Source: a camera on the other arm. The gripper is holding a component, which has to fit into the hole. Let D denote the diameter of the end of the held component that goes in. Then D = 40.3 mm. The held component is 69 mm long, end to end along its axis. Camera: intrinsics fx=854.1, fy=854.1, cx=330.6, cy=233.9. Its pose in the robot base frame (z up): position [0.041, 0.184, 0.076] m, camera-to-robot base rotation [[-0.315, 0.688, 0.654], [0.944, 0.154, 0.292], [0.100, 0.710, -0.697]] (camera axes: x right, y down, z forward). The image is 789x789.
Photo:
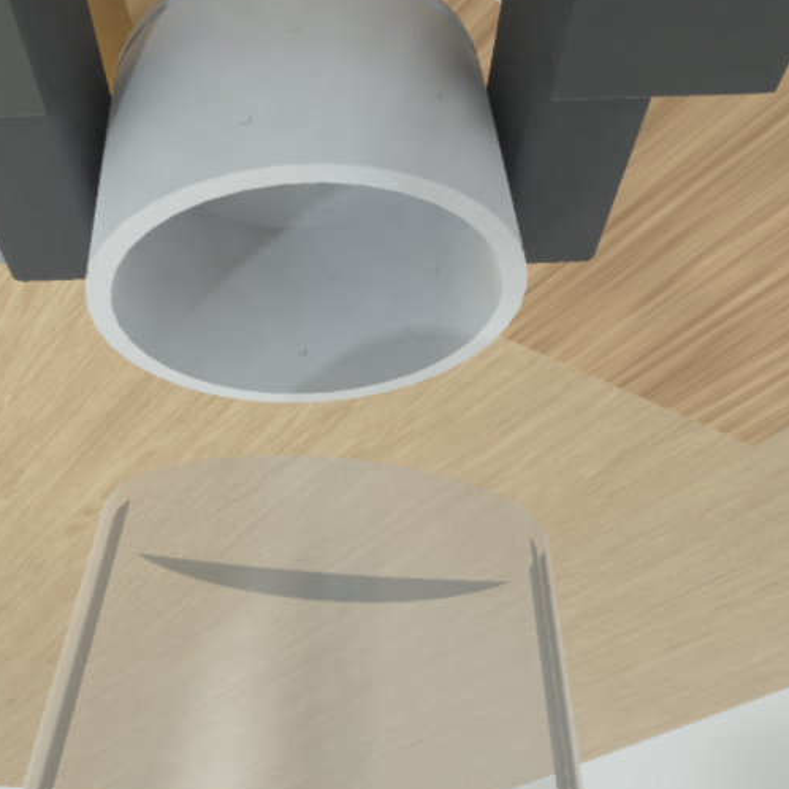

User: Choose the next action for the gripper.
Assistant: Swing the component's back end 7 deg to the right, pivoting on its leading end. Shift the component 2.3 mm away from the viewer. Then push it straight in.
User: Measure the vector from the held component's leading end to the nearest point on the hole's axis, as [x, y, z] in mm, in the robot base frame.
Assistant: [2.2, 0.4, -0.3]
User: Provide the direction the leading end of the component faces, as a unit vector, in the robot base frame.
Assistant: [-0.19, 0.11, -0.98]
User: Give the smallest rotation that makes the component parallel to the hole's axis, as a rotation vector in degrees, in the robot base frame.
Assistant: [-6, -3, 1]
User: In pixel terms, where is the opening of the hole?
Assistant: (309, 307)
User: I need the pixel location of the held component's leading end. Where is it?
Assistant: (323, 539)
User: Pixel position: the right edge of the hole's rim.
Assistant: (500, 298)
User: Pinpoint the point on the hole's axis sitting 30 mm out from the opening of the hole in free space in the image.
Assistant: (321, 585)
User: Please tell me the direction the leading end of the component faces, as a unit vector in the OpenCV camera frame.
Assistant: [0.07, -0.81, 0.59]
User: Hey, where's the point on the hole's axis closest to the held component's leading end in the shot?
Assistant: (319, 546)
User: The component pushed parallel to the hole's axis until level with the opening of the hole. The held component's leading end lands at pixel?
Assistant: (312, 296)
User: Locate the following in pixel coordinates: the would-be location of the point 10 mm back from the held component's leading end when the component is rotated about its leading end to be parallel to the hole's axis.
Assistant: (329, 657)
